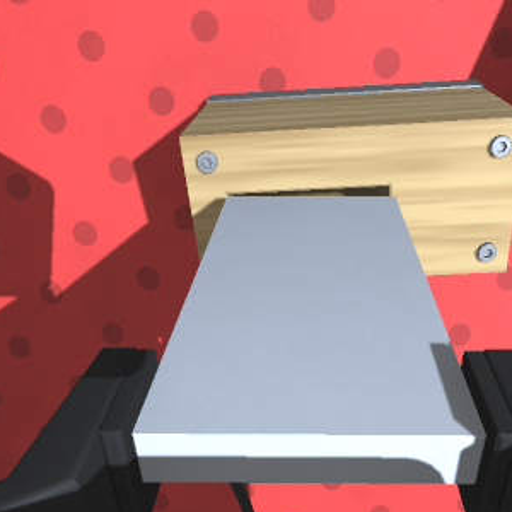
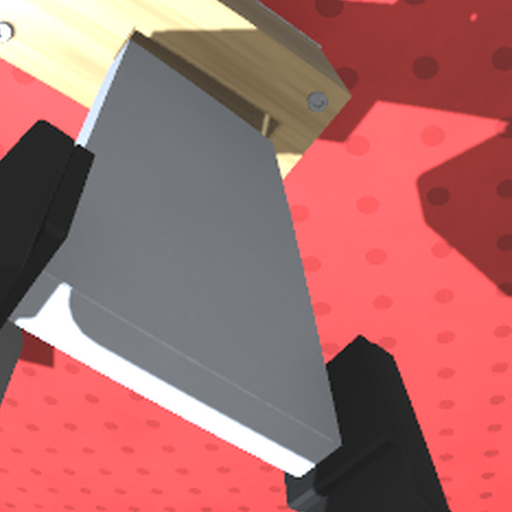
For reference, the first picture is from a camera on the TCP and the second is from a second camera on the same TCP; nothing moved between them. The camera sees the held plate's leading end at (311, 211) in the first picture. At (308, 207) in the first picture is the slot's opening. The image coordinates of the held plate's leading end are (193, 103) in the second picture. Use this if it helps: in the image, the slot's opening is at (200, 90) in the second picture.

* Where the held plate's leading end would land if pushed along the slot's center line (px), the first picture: (311, 202)

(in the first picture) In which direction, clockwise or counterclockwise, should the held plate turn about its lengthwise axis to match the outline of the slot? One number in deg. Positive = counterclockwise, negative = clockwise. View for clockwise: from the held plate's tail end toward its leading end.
+3
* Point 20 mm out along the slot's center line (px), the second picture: (199, 122)
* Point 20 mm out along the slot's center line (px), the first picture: (307, 237)
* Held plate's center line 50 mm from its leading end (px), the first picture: (310, 313)

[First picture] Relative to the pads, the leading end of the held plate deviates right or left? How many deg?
0°

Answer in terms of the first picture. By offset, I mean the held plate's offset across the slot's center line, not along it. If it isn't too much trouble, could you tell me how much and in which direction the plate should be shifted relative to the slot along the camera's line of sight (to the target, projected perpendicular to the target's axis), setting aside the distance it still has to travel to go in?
1 mm away from the camera
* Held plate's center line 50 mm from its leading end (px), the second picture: (190, 218)
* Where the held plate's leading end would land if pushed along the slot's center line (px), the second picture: (194, 93)
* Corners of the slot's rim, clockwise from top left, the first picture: (226, 195), (389, 186), (388, 219), (230, 227)
